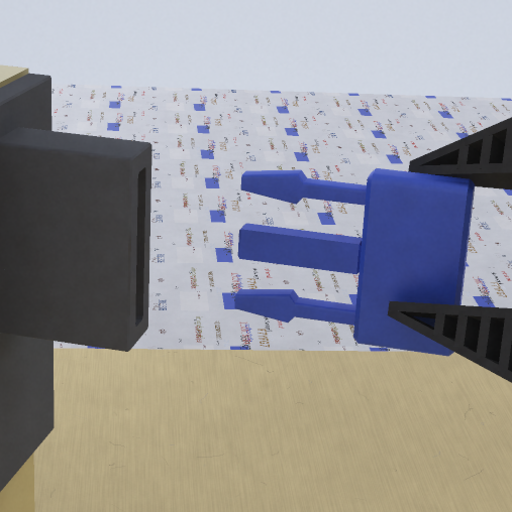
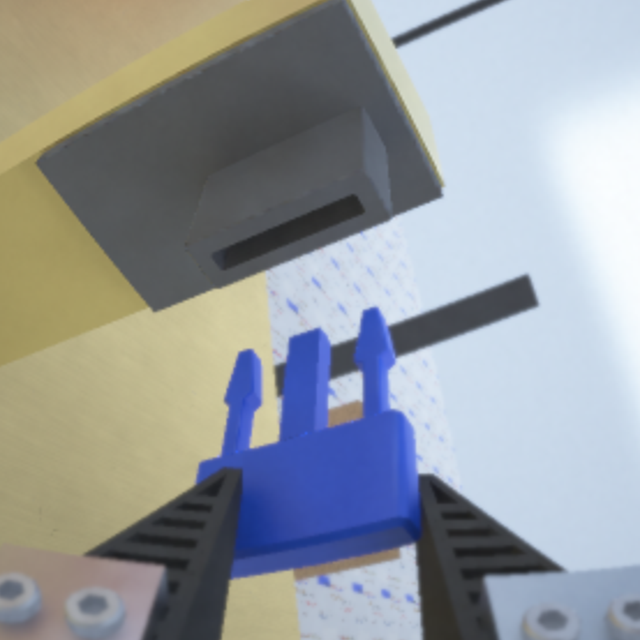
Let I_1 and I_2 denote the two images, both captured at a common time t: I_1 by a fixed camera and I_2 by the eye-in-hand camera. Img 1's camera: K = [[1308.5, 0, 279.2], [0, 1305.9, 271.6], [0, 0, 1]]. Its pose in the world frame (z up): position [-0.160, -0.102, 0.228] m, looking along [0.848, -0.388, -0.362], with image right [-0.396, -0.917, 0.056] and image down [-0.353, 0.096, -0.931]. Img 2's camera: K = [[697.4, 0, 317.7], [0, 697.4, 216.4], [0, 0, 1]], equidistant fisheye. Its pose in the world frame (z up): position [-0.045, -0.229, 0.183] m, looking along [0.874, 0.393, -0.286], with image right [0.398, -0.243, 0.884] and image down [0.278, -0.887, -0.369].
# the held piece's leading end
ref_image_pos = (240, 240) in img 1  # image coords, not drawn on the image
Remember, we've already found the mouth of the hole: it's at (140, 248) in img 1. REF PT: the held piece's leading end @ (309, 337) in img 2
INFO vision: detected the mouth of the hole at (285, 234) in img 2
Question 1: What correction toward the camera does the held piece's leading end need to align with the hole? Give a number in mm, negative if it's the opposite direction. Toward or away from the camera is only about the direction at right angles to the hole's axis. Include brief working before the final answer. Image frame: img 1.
Img 1: leading end at (240, 240), hole at (140, 248)
Img 2: leading end at (309, 337), hole at (285, 234)
Let g be the gap along the axis, d the offset away from img 1's camera, and s the offset downward in img 1
s ≈ -4.1 mm
In img 1 it looks 19.8 mm out along the axis: 0.96 g + 0.29 d = 19.8
In img 2 it looks 18.3 mm out along the axis: 0.58 g + 0.79 d + 0.21 s = 18.3
Solving: g = 17.1 mm, d = 11.7 mm
Answer: 11.7
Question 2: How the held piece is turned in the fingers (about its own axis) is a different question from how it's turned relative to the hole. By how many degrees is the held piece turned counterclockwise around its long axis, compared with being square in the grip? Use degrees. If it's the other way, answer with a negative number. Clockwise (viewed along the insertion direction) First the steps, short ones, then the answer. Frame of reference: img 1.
Across its leading end, its midline runs from (237, 305) to (244, 172)
Square in the fingers, that would run from (229, 309) to (251, 172)
So it's rolled about 27° counterclockwise
Answer: 27
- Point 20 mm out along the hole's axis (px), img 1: (238, 261)
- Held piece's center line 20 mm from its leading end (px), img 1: (337, 253)
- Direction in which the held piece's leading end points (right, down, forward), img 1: [-0.97, -0.13, 0.19]
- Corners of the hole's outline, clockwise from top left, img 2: (209, 254), (355, 192), (366, 212), (221, 271)
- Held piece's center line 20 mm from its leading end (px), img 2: (304, 421)
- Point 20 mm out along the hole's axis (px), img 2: (276, 301)
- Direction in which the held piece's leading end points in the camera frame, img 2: [0.04, -0.55, 0.83]
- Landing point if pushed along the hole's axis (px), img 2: (313, 279)
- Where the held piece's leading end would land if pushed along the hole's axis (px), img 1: (159, 230)
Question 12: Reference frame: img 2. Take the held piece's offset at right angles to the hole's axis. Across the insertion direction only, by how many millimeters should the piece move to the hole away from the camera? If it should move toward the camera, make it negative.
-10.5 mm
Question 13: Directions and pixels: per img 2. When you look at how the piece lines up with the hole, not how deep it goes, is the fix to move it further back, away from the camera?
No
